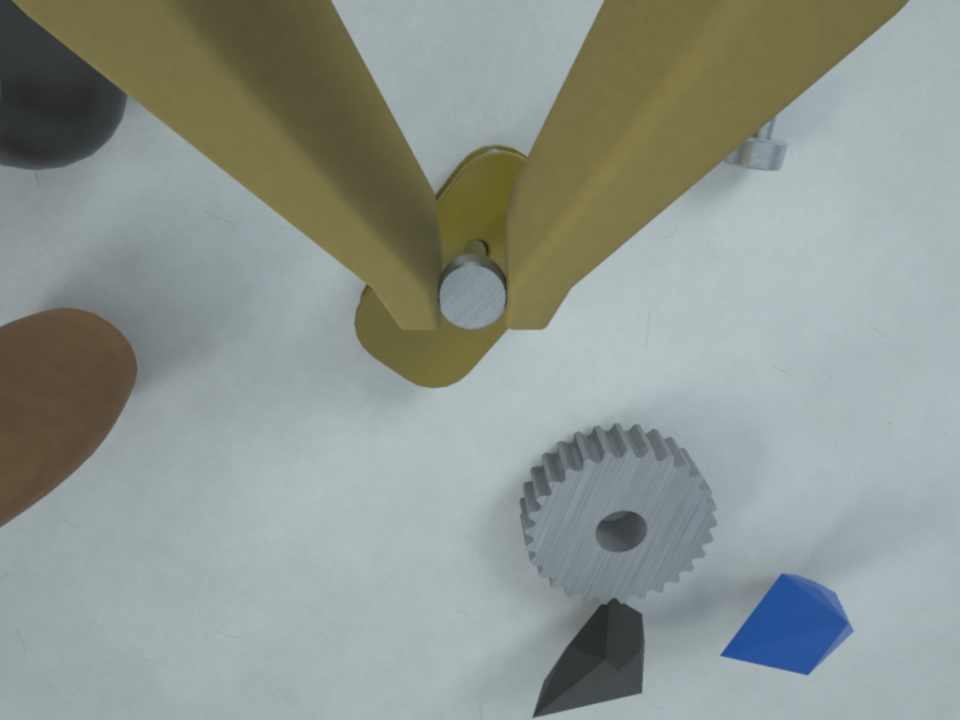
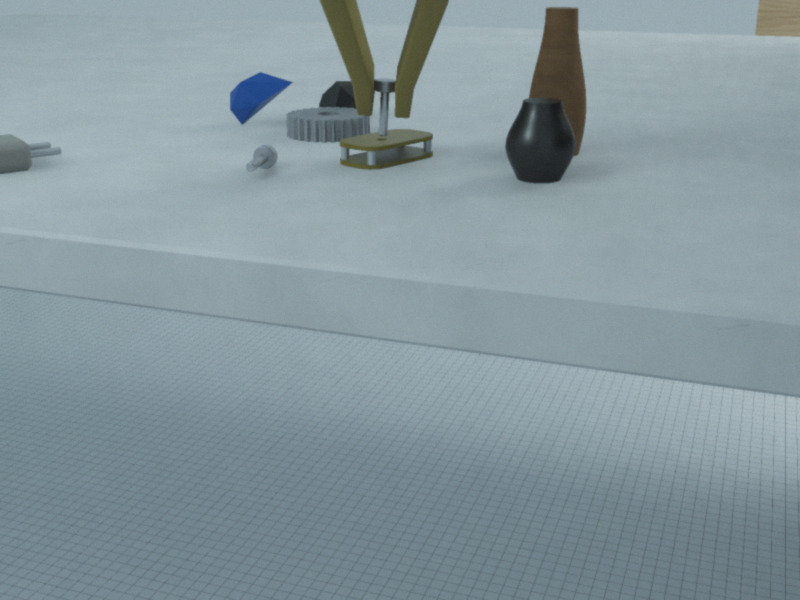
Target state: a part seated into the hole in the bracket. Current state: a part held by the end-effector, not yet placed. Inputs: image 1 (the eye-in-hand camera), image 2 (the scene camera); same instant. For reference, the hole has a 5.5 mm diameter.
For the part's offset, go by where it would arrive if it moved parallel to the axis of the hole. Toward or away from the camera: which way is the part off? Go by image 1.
Toward the camera
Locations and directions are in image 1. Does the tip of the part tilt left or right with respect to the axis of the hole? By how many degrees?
3.0° right
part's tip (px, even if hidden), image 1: (473, 250)
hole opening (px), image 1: (477, 251)
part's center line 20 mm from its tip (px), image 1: (473, 277)
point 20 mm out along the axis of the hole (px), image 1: (482, 279)
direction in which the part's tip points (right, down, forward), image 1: [0.00, -0.42, 0.91]
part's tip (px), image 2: (382, 135)
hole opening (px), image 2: (381, 139)
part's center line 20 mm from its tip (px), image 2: (384, 101)
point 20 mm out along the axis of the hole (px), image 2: (381, 104)
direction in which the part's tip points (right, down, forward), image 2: [-0.05, 0.93, 0.35]
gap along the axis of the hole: 2.5 mm
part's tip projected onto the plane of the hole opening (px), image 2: (382, 139)
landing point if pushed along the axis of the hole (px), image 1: (473, 247)
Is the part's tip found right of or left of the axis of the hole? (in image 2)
right
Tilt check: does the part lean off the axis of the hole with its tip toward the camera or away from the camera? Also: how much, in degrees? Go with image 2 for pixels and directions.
0.7° away
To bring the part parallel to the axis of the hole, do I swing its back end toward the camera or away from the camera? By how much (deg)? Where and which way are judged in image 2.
0.7° away
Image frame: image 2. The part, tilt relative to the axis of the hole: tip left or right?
left
